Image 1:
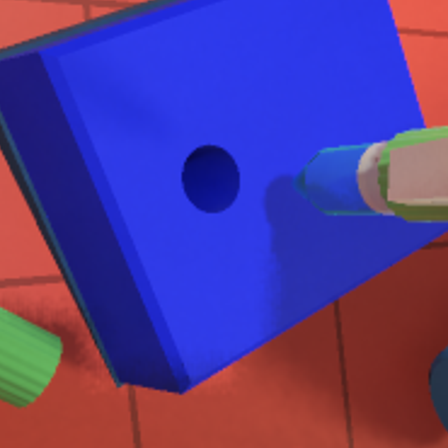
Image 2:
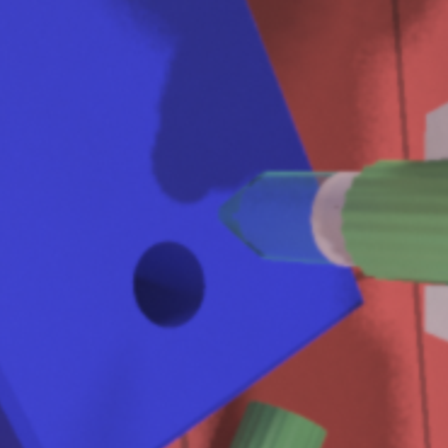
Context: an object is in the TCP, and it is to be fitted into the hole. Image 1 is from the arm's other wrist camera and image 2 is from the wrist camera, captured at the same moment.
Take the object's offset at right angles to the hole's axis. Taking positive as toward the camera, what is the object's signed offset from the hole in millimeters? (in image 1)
-7 mm

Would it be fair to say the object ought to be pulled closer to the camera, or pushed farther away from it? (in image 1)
pulled

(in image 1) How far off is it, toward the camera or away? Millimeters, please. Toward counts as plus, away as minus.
-7 mm

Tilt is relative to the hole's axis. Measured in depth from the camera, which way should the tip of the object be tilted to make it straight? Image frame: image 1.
Toward the camera

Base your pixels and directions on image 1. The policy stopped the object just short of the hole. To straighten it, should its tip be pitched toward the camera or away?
Its tip should be pitched toward the camera.

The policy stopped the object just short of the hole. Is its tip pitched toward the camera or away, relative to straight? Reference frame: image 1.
Its tip is pitched away from the camera.

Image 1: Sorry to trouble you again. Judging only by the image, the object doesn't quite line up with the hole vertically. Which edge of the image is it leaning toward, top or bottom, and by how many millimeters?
Bottom, 1 mm

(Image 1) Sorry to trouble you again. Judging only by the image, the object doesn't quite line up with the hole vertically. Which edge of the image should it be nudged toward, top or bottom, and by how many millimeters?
Top, 1 mm
